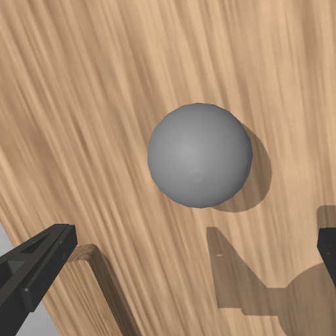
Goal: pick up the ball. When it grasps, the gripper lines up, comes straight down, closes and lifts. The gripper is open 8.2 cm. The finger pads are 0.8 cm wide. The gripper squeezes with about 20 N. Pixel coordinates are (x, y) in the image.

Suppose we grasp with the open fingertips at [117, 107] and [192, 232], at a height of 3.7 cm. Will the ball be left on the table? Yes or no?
Yes
